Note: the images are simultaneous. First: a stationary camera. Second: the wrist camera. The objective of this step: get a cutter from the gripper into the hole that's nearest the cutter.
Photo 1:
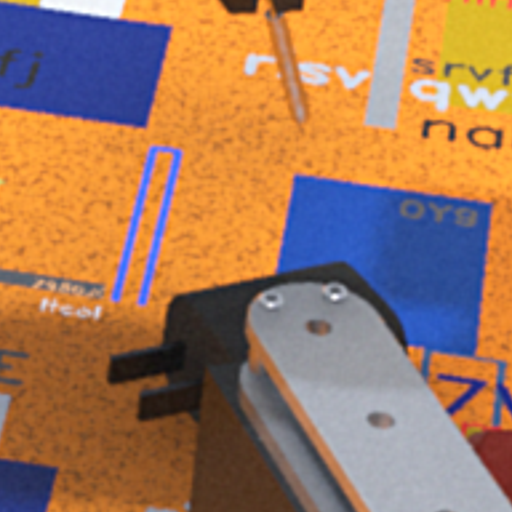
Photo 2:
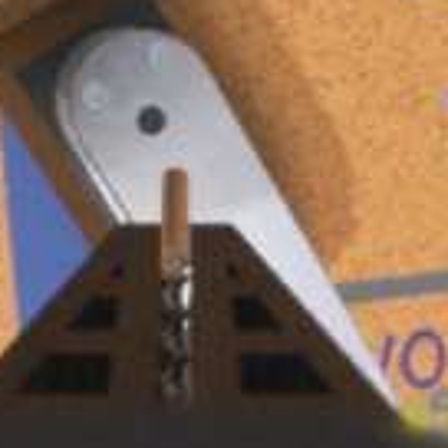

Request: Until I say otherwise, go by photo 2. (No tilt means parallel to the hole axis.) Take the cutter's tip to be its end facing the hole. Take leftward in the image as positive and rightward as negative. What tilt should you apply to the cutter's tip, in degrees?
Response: 14°
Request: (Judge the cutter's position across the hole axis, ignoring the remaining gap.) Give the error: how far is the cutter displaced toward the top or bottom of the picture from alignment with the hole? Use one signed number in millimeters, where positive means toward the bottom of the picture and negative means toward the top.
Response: +3.4 mm
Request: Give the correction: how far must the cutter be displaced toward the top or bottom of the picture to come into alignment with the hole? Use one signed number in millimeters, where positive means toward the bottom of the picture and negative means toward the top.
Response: -3.4 mm
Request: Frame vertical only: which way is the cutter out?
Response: Toward the bottom
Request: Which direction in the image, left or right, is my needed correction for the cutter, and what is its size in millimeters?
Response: Right, 7.0 mm
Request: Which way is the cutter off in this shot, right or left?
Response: It's off to the left.
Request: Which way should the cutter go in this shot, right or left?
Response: It should go right.
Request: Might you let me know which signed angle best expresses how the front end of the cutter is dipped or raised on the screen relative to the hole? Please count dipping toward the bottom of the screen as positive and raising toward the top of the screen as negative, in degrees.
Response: -15°
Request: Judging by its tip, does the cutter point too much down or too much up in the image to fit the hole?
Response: up
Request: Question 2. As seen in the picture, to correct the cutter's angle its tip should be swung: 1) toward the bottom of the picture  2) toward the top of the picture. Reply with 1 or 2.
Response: 1
